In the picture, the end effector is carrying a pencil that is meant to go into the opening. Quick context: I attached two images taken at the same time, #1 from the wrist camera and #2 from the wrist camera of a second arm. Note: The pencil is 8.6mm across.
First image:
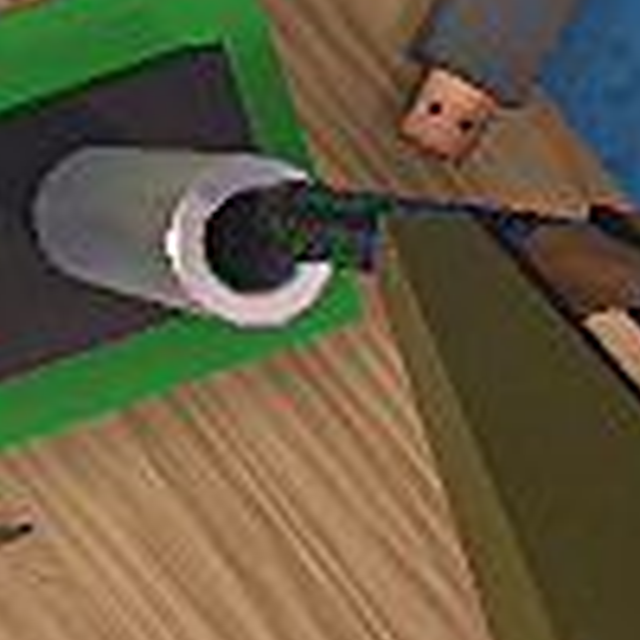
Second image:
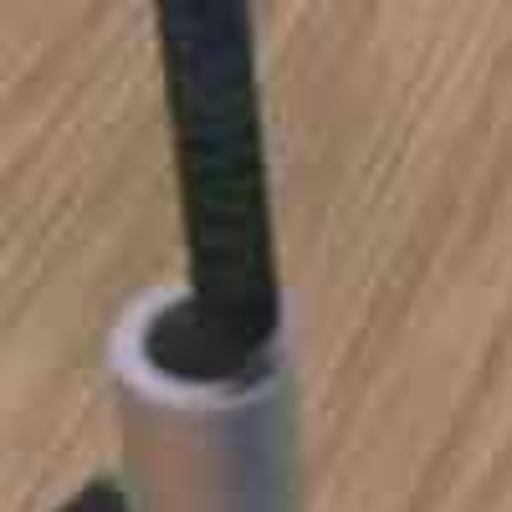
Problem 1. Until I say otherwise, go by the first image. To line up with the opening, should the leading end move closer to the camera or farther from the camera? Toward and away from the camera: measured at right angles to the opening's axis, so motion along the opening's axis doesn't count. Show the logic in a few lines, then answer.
The first image: leading end at (290, 218), opening at (255, 241)
The second image: leading end at (238, 330), opening at (202, 338)
Let g be the gap along the axis, d the offset away from the first image's camera, and s the offset downward in the first image
s ≈ -3.0 mm
In the first image it looks 3.2 mm out along the axis: 0.33 g + 0.95 d + 0.02 s = 3.2
In the second image it looks 0.5 mm out along the axis: 0.71 g - 0.68 d - 0.2 s = 0.5
Solving: g = 2.4 mm, d = 2.6 mm
Final answer: Closer

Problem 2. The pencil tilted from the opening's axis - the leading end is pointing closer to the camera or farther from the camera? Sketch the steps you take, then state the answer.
Leading end at (290, 218)
50 mm back along its center line: (456, 248)
If it were straight, that would be at (497, 246)
The difference has a component of 39.4 px closer to the camera
At about 11.52 px/mm, that's 39.4 / 11.52 = 3.4 mm
Its tail end leans asin(3.4 / 50) = 4° that way, so its leading end points farther from the camera
Final answer: Farther

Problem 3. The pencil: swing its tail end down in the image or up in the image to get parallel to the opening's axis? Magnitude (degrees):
1 degree up
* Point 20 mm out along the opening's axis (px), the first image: (322, 253)
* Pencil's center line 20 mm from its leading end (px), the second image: (220, 166)
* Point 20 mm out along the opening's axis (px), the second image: (189, 185)
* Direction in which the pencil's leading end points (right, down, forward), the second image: [0.05, 0.75, 0.66]
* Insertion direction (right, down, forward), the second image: [0.01, 0.71, 0.70]
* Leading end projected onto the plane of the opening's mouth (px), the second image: (240, 347)
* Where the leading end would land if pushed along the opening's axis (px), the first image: (283, 217)

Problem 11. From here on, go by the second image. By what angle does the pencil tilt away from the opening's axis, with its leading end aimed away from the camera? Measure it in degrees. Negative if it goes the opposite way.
-4

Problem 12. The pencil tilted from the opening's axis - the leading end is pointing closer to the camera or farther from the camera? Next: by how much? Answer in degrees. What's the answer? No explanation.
4 degrees closer

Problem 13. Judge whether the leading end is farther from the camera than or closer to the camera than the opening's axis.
Closer
